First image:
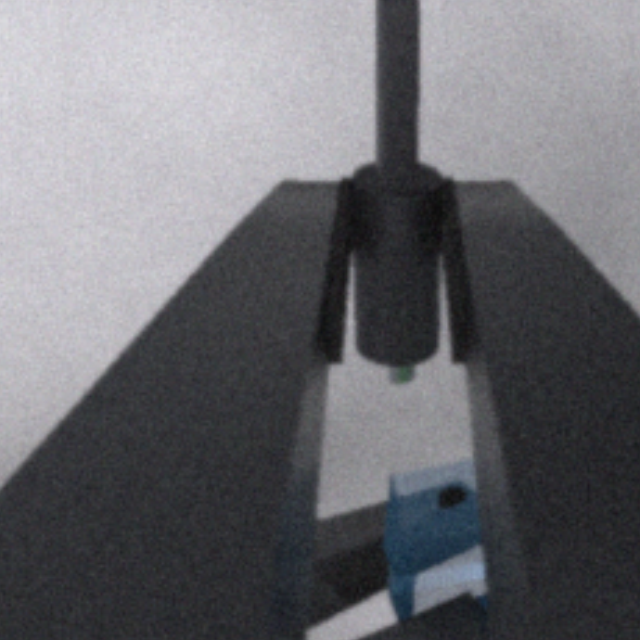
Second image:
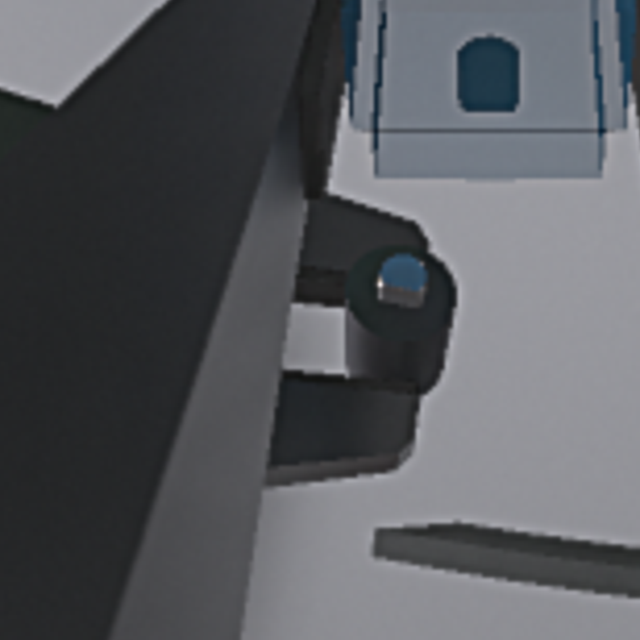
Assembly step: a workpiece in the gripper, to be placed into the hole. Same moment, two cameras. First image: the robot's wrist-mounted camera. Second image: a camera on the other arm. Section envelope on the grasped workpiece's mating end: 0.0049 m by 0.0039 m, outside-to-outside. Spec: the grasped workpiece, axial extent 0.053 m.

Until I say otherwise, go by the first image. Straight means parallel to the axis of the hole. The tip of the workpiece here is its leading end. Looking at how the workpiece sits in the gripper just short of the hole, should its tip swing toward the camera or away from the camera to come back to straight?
Its tip should swing 8° toward the camera.

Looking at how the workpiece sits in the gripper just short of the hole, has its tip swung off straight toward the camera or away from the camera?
Its tip has swung 8° away from the camera.

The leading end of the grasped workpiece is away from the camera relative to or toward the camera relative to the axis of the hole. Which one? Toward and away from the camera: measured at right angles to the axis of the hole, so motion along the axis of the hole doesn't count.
Toward

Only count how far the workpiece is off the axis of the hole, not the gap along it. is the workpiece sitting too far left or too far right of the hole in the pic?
too far left

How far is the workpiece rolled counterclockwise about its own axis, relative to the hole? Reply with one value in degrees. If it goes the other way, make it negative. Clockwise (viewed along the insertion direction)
10

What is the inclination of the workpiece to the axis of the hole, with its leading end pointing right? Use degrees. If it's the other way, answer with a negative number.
-14

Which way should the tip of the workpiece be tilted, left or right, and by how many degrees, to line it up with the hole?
Right, 14 degrees
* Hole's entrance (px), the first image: (449,497)
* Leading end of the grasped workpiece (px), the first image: (397,375)
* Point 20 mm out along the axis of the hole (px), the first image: (415,390)
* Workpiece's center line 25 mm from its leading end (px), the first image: (396,208)
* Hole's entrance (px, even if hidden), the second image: (488,97)
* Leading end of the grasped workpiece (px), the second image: (403,275)
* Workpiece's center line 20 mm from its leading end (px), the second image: (396,335)
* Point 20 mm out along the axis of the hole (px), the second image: (488,230)
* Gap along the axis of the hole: 28 mm
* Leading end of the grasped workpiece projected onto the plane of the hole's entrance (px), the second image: (391,98)
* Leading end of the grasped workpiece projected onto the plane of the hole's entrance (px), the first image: (447,531)
